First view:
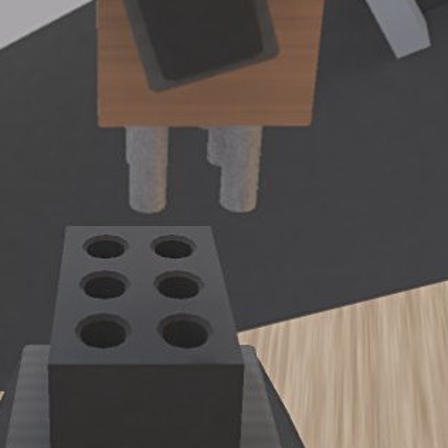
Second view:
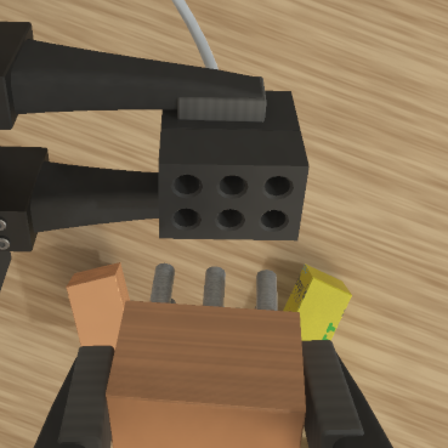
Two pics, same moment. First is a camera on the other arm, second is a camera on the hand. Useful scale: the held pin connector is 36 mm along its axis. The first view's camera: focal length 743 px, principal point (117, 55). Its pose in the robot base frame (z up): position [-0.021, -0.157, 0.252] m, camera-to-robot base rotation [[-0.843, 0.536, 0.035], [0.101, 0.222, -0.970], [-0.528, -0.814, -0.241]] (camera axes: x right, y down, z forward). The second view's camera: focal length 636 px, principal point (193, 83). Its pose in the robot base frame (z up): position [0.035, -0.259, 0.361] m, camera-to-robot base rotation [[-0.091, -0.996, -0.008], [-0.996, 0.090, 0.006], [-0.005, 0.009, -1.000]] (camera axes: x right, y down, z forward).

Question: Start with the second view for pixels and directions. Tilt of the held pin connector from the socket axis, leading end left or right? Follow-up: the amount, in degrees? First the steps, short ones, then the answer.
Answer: Leading end at (215, 290)
30 mm back along its center line: (206, 410)
If it were straight, that would be at (219, 410)
The difference has a component of 13.2 px left
At about 4.94 px/mm, that's 13.2 / 4.94 = 2.7 mm
Its tail end leans asin(2.7 / 30) = 5° that way, so its leading end points right
Answer: right, 5 degrees
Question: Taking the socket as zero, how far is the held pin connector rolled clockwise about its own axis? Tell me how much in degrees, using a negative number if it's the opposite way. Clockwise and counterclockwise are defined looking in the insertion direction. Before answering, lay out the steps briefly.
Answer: Across its leading end, its midline runs from (159, 286) to (271, 293)
Matched to the socket, that would run from (159, 285) to (271, 295)
So it's rolled about 2° counterclockwise
Answer: -2
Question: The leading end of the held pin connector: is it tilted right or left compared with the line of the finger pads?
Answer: right
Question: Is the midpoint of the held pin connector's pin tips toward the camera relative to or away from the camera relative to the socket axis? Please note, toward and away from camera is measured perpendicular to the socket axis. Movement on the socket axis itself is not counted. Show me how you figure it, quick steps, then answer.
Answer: The second view: leading end at (215, 290), socket at (231, 203)
The first view: leading end at (182, 159), socket at (141, 284)
Let g be the gap along the axis, d the offset away from the second view's camera, and s the offset to the right in the second view
s ≈ -5.2 mm
In the second view it looks 20.2 mm out along the axis: 0.68 g + 0.73 d + 0.02 s = 20.2
In the first view it looks 5.9 mm across the axis (right is positive): 0.99 d - 0.12 s = 5.9
Solving: g = 24.1 mm, d = 5.3 mm
Answer: away
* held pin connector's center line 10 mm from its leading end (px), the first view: (185, 97)
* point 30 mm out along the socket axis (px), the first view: (143, 110)
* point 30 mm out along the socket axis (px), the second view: (237, 294)
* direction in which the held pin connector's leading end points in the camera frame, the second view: [0.09, -0.54, 0.84]
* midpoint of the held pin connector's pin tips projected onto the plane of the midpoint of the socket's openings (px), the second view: (212, 219)
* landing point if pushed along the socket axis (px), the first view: (179, 301)
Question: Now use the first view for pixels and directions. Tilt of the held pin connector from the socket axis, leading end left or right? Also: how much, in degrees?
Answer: left, 1 degree
